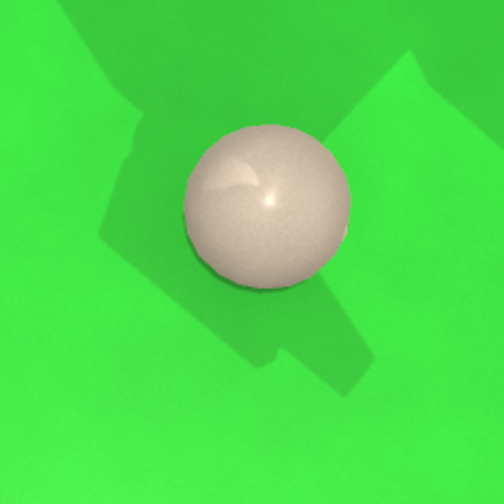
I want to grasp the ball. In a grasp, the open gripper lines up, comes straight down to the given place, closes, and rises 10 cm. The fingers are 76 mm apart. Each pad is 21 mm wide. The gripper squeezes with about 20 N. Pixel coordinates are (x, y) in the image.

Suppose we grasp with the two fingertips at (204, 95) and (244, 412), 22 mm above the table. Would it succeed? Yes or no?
Yes
